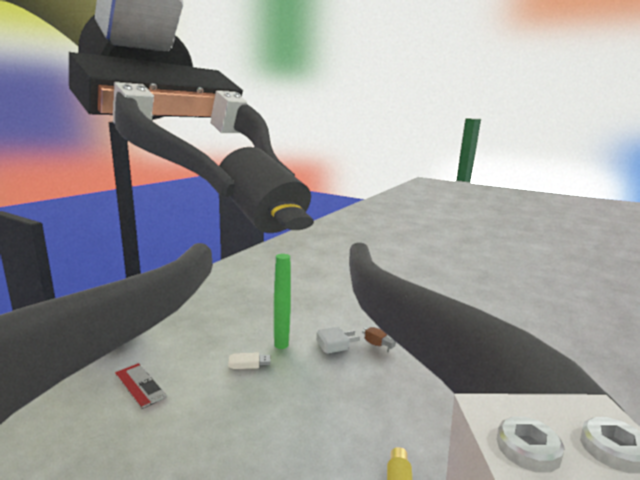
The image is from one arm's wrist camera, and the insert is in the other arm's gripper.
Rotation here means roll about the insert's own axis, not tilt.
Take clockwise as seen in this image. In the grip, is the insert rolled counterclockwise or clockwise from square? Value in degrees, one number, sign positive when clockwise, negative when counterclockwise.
11
